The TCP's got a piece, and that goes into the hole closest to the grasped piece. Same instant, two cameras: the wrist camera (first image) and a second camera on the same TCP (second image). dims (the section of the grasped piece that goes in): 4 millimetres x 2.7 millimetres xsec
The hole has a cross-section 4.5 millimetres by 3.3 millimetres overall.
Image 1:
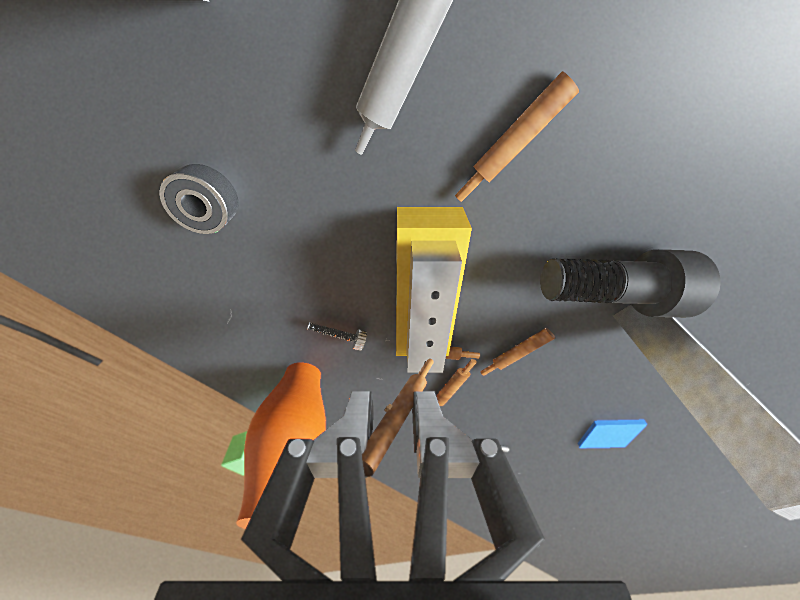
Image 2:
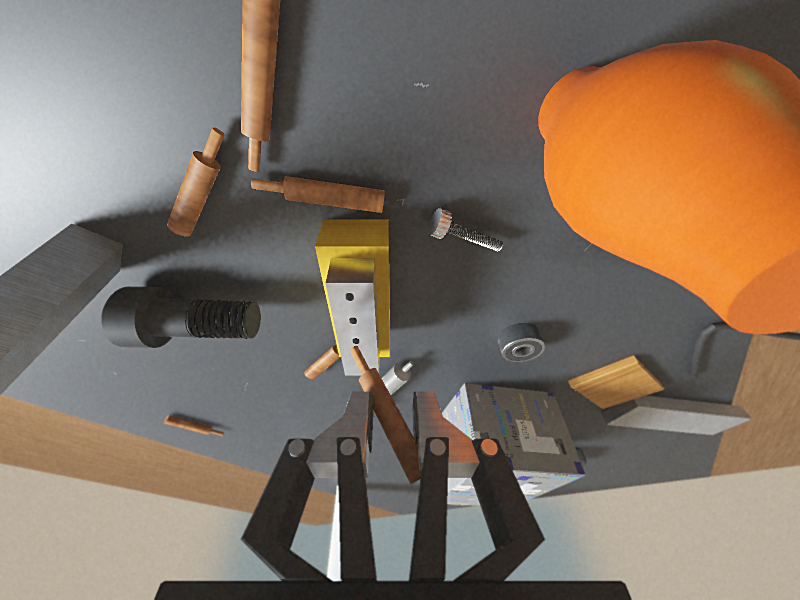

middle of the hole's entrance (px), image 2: (353, 320)
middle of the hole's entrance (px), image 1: (429, 343)
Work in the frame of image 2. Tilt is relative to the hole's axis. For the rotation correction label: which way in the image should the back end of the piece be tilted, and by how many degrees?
Left, 30°
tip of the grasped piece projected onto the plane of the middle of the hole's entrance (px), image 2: (356, 324)
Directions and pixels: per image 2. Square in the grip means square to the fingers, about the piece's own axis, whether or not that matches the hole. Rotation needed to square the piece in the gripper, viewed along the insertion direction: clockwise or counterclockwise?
Counterclockwise
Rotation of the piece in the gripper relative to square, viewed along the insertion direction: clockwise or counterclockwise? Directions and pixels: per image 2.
Clockwise
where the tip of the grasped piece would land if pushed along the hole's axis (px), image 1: (427, 339)
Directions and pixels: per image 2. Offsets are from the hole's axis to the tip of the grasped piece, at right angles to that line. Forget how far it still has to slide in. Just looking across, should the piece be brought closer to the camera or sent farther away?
closer
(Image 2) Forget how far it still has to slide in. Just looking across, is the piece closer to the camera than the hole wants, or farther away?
farther away
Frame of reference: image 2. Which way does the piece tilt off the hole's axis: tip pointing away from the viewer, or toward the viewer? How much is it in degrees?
toward, 3 degrees
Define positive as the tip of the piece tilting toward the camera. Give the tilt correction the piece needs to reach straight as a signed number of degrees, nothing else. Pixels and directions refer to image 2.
-3
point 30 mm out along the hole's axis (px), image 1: (436, 403)
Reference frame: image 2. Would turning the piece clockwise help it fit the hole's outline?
No.
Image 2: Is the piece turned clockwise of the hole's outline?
Yes.
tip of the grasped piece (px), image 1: (429, 361)
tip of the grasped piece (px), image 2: (354, 348)
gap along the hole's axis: 12.2 mm
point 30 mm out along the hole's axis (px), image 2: (345, 386)
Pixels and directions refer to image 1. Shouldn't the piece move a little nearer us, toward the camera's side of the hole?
No
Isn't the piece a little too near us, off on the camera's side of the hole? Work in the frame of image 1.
Yes
